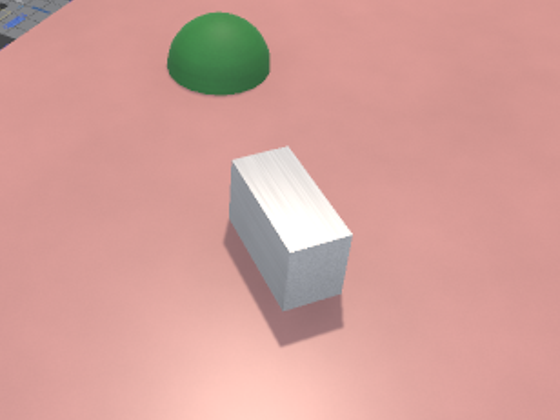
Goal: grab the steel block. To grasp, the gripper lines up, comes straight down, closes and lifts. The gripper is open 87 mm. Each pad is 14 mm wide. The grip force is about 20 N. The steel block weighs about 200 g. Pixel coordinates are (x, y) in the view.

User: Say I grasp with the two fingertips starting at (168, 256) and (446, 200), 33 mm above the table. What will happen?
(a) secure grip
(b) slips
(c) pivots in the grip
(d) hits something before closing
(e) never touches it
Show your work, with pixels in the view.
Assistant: Way in: clear.
Between the pads: nothing. They close 6 mm short of it.
Answer: e
